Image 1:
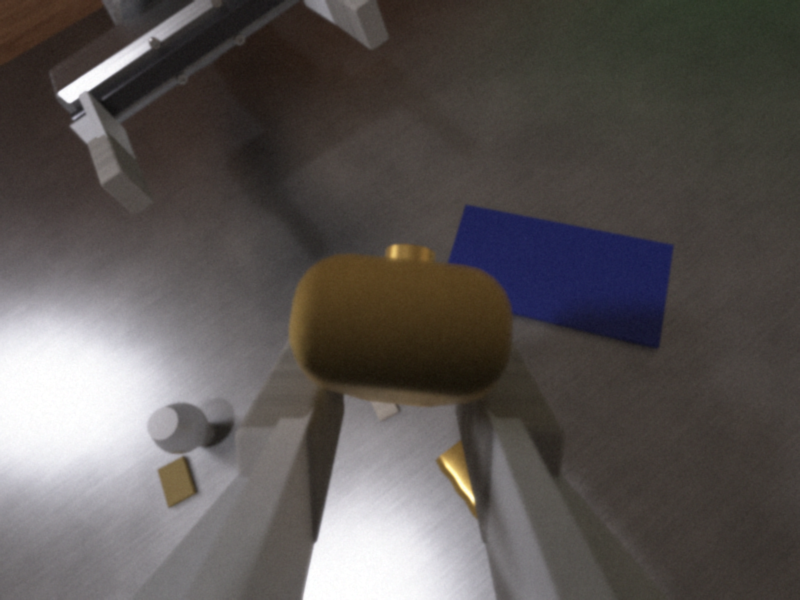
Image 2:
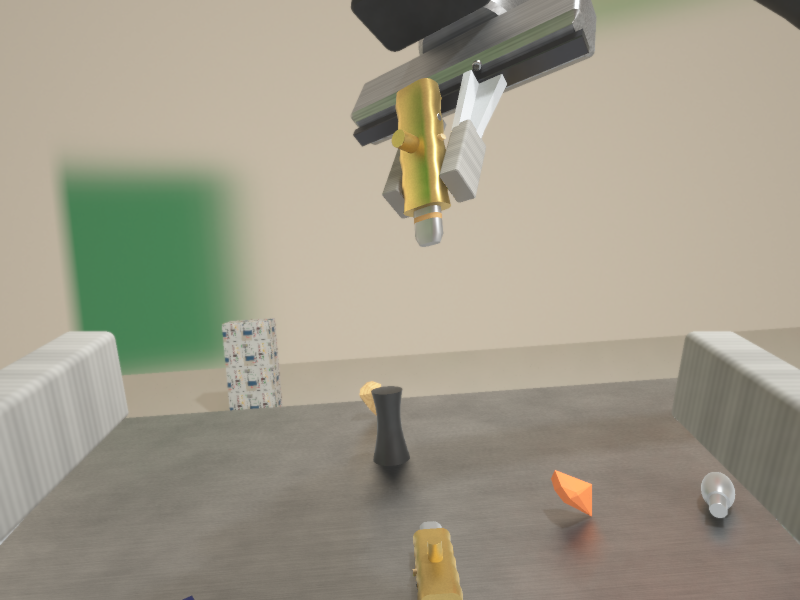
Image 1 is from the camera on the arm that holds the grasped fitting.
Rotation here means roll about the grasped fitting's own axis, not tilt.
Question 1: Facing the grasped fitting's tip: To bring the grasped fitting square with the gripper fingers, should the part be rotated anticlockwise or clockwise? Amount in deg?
6° clockwise
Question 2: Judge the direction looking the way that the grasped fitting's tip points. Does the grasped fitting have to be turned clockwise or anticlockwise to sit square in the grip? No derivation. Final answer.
Anticlockwise
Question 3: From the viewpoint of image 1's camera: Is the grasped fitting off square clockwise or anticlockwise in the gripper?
Clockwise
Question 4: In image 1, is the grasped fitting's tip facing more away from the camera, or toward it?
Away
